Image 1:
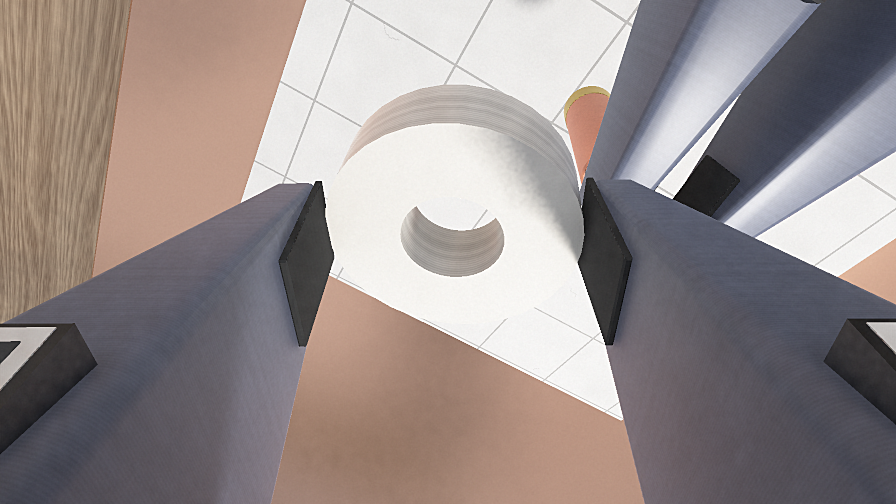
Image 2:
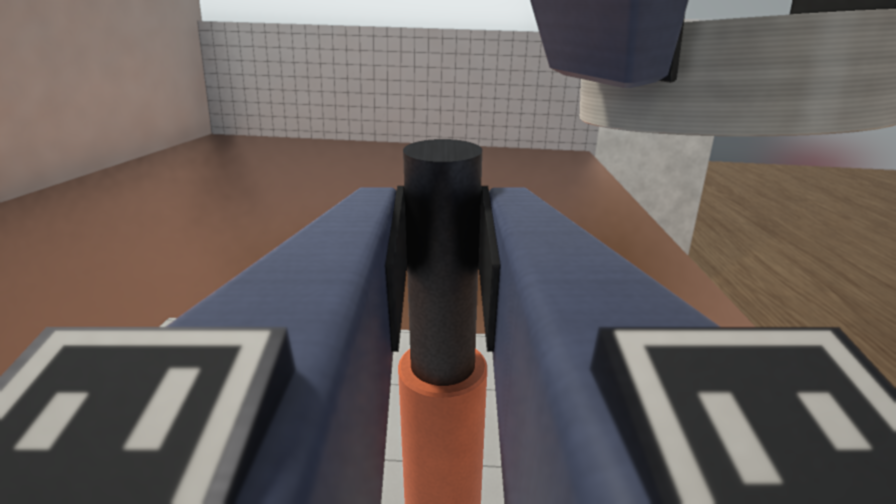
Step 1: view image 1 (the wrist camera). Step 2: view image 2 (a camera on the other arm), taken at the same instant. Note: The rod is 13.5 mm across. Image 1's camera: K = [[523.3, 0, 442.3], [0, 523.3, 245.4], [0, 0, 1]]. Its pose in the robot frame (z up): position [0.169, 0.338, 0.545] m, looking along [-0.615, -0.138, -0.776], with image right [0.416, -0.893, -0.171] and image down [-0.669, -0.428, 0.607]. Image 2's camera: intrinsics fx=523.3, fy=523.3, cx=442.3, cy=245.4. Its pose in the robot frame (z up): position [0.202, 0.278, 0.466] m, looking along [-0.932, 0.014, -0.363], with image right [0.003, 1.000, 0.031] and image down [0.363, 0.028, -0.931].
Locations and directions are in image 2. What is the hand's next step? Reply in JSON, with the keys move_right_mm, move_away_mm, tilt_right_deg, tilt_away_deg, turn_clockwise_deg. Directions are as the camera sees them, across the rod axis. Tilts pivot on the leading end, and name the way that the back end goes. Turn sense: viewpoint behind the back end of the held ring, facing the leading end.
{"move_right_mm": -44.8, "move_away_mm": -12.6, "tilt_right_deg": 4, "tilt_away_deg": -6, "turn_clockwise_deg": 0}
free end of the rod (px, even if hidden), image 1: (647, 269)
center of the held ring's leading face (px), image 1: (458, 194)
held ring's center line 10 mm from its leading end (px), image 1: (454, 225)
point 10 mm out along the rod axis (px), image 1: (658, 297)
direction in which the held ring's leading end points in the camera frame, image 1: [0.11, -0.66, 0.75]
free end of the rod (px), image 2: (442, 149)
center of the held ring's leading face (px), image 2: (723, 115)
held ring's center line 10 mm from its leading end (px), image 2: (731, 51)
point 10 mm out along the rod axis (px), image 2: (442, 88)
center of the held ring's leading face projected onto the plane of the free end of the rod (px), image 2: (715, 148)
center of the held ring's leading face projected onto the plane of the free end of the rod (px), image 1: (460, 181)
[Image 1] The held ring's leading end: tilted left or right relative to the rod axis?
right
